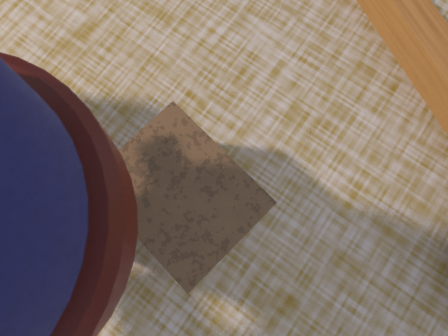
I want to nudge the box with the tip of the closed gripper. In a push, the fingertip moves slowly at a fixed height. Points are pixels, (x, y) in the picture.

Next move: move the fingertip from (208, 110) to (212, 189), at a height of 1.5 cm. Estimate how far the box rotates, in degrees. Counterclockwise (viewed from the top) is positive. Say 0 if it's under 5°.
-25
